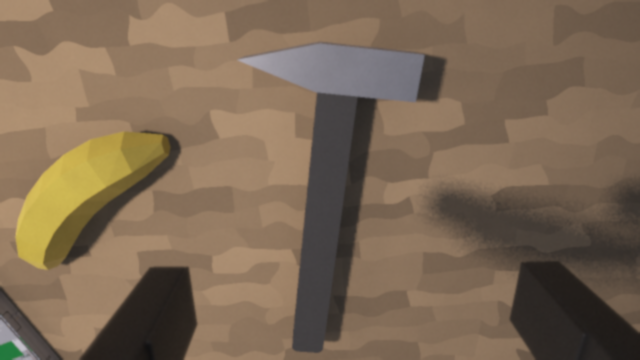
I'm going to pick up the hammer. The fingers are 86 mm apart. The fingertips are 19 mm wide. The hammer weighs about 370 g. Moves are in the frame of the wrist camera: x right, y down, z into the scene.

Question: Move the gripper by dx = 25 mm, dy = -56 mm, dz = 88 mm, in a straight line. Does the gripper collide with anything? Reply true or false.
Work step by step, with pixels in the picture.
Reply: Path of the gripper's tip: [354, 293] to [390, 127]
Height above the table: 145 mm to 42 mm
Nothing is in the way.
Answer: false

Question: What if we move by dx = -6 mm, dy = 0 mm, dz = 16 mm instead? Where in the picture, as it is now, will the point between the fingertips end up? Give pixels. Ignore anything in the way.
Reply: [330, 278]

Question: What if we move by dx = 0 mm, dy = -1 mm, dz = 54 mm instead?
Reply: [343, 253]

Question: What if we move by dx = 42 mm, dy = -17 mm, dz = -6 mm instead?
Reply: [525, 232]

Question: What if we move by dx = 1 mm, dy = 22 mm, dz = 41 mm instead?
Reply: [347, 322]

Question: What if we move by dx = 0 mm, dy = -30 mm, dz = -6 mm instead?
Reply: [356, 180]

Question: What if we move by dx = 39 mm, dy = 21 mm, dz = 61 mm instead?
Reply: [434, 302]

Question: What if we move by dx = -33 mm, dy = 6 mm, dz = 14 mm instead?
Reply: [240, 301]

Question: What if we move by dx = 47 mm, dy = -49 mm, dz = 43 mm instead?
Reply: [469, 131]
